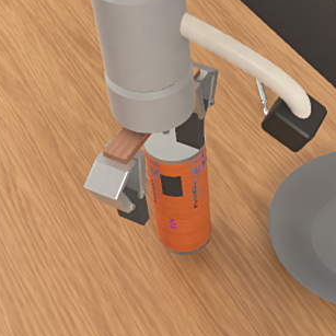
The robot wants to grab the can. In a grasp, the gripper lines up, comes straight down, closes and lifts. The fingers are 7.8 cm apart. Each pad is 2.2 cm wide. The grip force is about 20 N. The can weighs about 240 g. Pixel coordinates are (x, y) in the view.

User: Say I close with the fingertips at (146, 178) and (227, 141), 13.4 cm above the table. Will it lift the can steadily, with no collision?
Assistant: No
